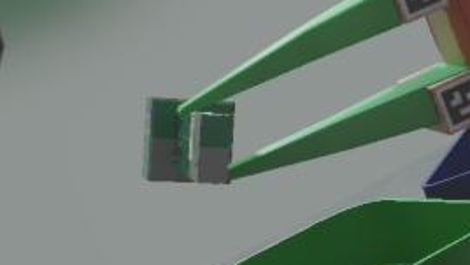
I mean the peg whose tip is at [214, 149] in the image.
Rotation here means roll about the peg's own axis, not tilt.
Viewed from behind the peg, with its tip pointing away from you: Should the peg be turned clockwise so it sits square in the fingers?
yes
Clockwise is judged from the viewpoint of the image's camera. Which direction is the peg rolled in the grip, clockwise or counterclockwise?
clockwise
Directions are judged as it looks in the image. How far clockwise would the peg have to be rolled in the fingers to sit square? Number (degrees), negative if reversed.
-27
